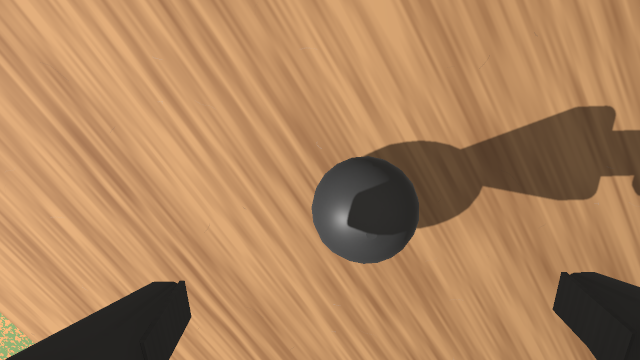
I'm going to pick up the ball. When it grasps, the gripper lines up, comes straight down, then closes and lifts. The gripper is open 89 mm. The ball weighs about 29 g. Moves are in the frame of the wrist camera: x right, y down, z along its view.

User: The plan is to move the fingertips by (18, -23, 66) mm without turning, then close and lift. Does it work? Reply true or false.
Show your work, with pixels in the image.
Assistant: Open fingertips: (287, 194) and (489, 188)
Their height above the table: 16 mm
Way in: clear.
The fingers overlap it by 29 mm from their tips.
Width at the pads: 44 mm
Once gripped, the pads press on it head-on.
Weight: about 29 g
Center of mass: (364, 209), 5 mm horizontally from the middle of where it's gripped
The pads can hold that.
Answer: true

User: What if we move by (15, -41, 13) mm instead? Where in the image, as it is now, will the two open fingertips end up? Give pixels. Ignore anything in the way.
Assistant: (258, 139) and (577, 129)

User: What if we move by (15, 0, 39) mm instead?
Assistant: (272, 260) and (519, 254)

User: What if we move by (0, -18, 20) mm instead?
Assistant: (216, 217) and (509, 209)

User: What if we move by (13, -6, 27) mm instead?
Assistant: (259, 249) and (536, 243)
